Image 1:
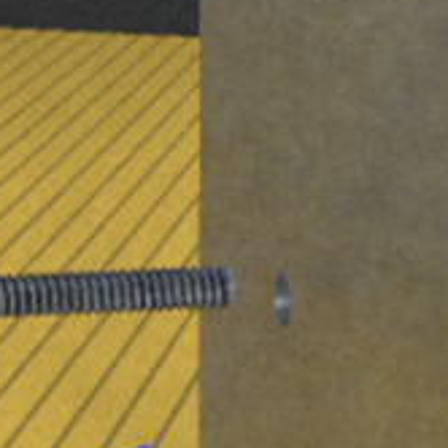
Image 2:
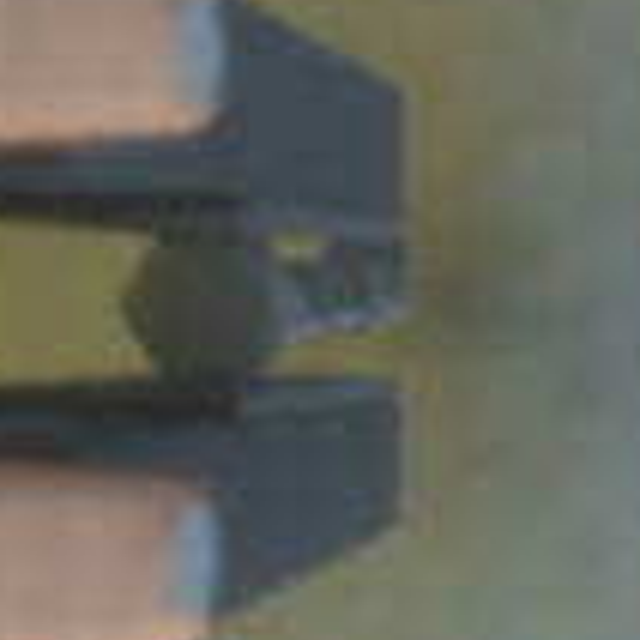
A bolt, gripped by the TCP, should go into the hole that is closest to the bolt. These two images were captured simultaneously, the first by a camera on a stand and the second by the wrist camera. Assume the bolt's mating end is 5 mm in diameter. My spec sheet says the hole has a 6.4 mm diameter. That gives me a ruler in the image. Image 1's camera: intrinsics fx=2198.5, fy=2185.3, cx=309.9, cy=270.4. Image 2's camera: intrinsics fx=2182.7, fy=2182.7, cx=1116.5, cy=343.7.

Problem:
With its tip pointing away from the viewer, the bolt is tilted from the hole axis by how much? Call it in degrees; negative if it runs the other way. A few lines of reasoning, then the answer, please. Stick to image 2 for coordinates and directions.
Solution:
If it were straight, the bolt would be seen about 16° from end-on
It's seen about 14° from end-on
Its tail end leans 16 - 14 = 2° toward the viewer, so its tip points away from the viewer
So: 2
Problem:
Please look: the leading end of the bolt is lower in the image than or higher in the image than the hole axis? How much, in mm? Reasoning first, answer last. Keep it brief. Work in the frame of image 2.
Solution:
Tip at x=373, y=292, hole at x=364, y=259
Gap along the axis ≈ 6.8 mm
Pushed straight in, it lands at x=400, y=293
Its miss has a component of 31.3 px toward the bottom of the picture
Scale that way ≈ 13.52 px/mm
Offset = 31.3 / 13.52 = 2.3 mm
So: lower, 2.3 mm
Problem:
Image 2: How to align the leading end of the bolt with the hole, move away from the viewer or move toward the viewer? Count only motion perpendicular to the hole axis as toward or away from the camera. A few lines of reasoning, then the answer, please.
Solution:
Image 2: tip at x=373, y=292, hole at x=364, y=259
Image 1: tip at x=228, y=286, hole at x=282, y=299
Let g be the gap along the axis, d the offset away from image 2's camera, and s the offset downward in image 2
s ≈ 2.3 mm
In image 2 it looks -0.8 mm out along the axis: 0.28 g + 0.96 d - 0.02 s = -0.8
In image 1 it looks 5.8 mm out along the axis: 0.97 g + 0.09 d - 0.25 s = 5.8
Solving: g = 6.8 mm, d = -2.8 mm
So: away
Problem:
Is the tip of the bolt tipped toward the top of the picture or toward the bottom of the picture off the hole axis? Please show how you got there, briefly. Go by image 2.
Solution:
Tip at x=373, y=292
30 mm back along its center line: x=244, y=303
If it were straight, that would be at x=223, y=286
The difference has a component of 15.1 px toward the bottom of the picture
At about 17.49 px/mm, that's 15.1 / 17.49 = 0.9 mm
Its tail end leans asin(0.9 / 30) = 2° that way, so its tip points toward the top of the picture
So: up
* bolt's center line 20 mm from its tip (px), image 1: x=47, y=294
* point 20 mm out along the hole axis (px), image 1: x=105, y=312
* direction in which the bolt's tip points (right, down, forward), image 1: [0.95, -0.04, 0.31]
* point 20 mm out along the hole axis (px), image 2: x=274, y=251
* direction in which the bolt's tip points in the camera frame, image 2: [-0.09, -0.04, 0.99]
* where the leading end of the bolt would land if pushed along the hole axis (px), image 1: x=289, y=282
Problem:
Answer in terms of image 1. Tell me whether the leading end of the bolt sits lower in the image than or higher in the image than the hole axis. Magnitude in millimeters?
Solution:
higher, 1.8 mm
